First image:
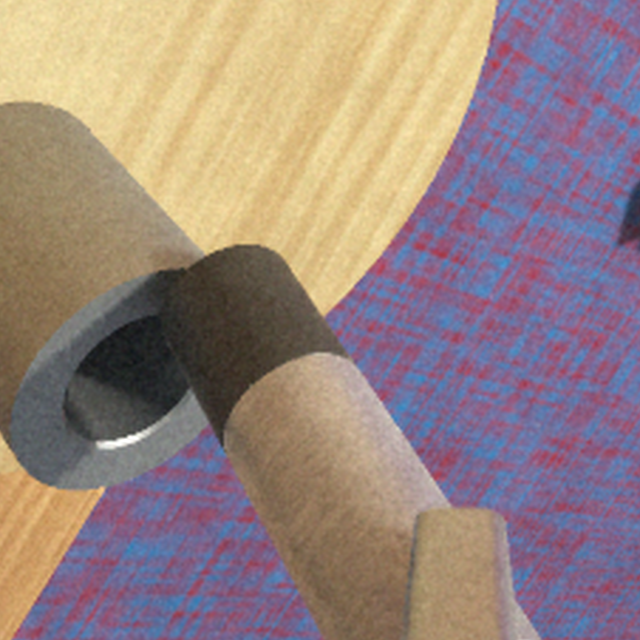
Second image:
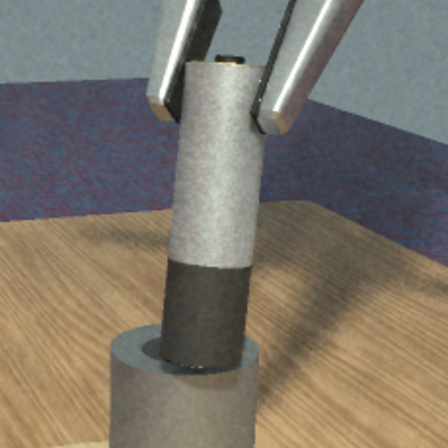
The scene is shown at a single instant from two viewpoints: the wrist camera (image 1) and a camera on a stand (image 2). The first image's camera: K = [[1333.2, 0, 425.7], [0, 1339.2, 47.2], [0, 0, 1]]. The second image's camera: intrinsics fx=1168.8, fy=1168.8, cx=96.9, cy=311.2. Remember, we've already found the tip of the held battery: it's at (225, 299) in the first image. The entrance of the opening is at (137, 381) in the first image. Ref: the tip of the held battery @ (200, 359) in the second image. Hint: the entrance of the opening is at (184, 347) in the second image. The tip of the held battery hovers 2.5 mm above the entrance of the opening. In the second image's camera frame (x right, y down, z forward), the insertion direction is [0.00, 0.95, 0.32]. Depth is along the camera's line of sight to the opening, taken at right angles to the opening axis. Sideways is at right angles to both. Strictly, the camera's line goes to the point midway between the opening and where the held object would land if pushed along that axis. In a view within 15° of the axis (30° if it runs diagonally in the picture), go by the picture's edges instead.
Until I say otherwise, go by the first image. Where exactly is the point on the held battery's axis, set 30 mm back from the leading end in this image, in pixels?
(356, 517)
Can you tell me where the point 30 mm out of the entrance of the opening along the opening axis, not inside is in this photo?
(297, 587)
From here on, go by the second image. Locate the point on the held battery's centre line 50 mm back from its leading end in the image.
(229, 64)
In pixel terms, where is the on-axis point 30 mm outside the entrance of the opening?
(188, 186)
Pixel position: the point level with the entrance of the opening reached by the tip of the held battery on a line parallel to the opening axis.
(199, 372)
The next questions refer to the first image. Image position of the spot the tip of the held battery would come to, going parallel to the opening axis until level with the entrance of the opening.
(213, 285)
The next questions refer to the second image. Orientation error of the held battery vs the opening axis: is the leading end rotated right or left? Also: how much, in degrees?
left, 4°
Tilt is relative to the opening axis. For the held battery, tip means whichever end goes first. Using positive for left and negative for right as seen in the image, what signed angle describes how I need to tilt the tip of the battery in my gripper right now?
-4°
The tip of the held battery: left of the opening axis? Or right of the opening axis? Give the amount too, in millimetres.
right, 2.9 mm
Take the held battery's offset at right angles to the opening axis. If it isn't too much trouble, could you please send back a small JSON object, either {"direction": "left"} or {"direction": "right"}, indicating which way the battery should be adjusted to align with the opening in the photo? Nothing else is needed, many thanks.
{"direction": "left"}
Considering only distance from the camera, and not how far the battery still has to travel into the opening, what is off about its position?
It is too close to the camera
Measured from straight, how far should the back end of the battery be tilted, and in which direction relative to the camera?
8°, toward the camera
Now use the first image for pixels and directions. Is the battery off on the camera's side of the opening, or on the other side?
the camera's side
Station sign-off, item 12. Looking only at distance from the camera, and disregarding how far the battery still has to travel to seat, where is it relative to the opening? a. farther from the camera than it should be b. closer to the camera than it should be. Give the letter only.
b
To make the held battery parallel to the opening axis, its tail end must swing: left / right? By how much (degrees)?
right, 8°
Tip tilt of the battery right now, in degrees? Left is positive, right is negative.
-8°
